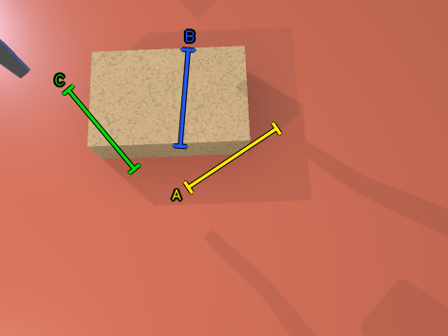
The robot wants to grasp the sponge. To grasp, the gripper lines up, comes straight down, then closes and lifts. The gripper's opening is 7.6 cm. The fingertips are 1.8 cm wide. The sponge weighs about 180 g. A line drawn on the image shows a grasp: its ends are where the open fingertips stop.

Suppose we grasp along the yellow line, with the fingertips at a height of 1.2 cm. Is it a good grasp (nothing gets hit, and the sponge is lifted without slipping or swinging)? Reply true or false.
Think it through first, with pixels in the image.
Open fingertips: (188, 187) and (276, 128)
Way in: clear.
The fingers overlap it by 1.9 cm from their tips.
They meet a corner or a slope.
That's too steep for friction to hold.
Answer: false
